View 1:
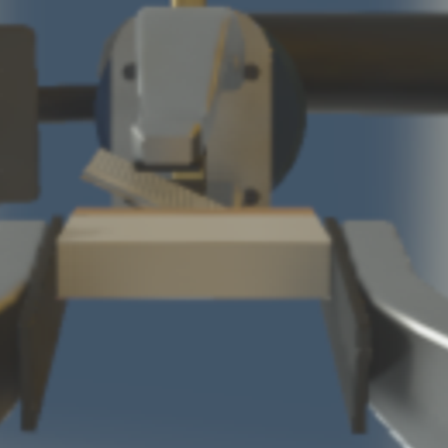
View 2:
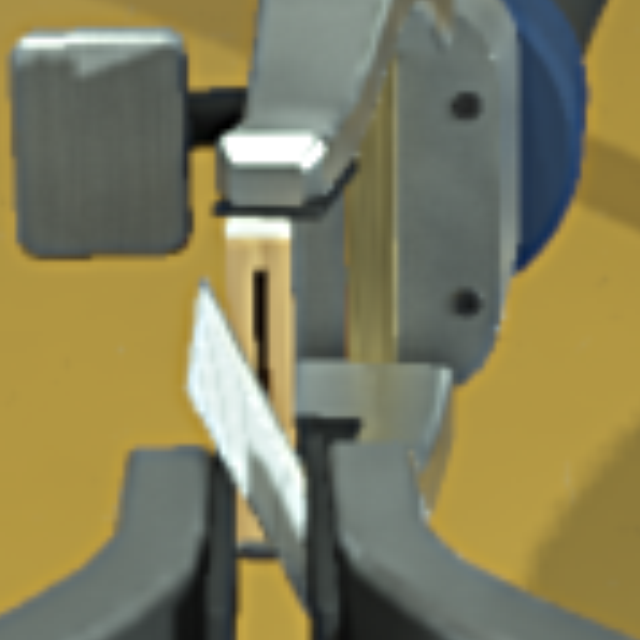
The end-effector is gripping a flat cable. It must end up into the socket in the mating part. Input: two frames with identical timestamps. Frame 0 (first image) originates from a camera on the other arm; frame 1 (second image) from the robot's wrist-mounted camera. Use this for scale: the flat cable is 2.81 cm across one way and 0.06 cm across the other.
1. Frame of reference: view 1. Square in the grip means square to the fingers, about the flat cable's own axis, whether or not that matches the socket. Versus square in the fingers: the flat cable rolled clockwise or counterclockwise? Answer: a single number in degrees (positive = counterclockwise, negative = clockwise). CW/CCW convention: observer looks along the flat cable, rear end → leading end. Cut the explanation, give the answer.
+25
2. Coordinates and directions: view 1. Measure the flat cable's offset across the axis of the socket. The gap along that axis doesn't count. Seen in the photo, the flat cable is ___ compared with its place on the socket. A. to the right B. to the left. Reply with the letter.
B
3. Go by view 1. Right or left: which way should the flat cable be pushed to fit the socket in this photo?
It should be pushed to the right.
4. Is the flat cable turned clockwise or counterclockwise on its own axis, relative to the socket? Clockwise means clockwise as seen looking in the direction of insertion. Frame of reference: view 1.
counterclockwise
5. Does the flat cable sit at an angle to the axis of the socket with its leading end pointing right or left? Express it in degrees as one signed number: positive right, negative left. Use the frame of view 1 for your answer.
0
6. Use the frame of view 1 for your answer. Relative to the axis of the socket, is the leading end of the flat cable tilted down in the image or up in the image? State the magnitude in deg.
0°
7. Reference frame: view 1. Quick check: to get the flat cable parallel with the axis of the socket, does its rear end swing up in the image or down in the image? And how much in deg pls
0°
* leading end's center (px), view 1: [158, 212]
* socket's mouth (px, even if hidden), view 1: [193, 233]
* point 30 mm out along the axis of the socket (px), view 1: [193, 199]
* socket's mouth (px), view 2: [261, 395]
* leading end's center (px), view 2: [265, 399]
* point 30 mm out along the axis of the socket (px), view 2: [262, 490]
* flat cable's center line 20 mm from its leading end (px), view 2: [265, 467]
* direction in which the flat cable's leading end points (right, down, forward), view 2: [-0.01, -0.19, 0.98]
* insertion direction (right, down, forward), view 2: [-0.01, -0.19, 0.98]
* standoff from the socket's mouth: 19.8 mm
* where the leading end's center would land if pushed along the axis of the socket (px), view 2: [264, 345]
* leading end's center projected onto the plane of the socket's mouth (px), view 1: [154, 235]
